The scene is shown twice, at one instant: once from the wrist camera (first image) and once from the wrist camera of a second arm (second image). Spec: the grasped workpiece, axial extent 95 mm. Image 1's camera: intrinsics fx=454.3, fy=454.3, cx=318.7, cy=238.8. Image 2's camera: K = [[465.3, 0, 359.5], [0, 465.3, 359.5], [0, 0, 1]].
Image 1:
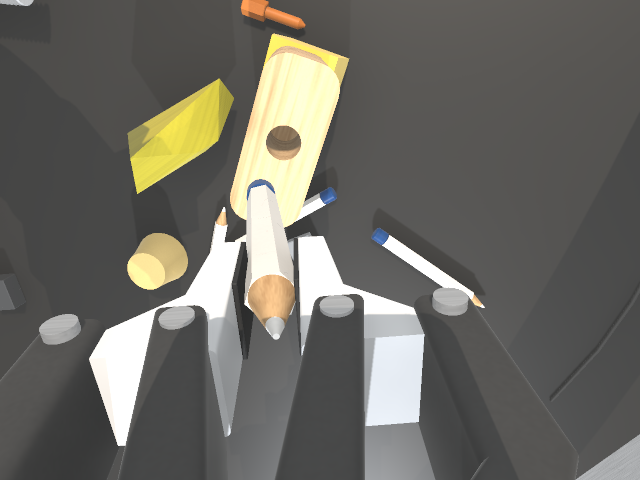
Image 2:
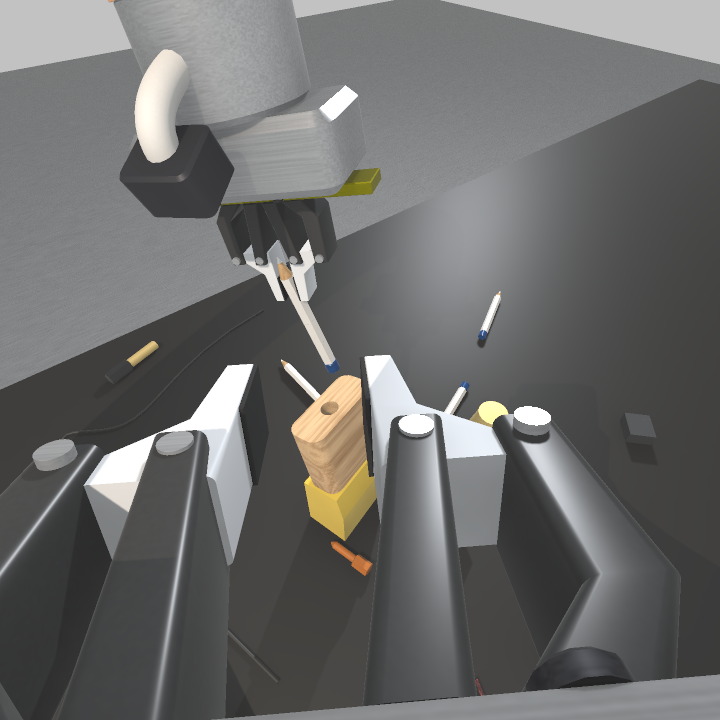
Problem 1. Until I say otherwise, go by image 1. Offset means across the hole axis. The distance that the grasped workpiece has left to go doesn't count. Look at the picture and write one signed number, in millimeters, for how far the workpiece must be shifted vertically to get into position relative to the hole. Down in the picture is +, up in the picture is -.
-9.1 mm

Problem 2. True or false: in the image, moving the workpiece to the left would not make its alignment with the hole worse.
False

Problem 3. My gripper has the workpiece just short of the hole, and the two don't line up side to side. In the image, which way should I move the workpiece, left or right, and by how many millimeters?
Right, 7.4 mm

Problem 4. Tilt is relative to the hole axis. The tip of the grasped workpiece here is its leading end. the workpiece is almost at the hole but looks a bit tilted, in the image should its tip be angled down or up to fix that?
its tip should be angled up.

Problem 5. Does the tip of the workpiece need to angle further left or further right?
Further right
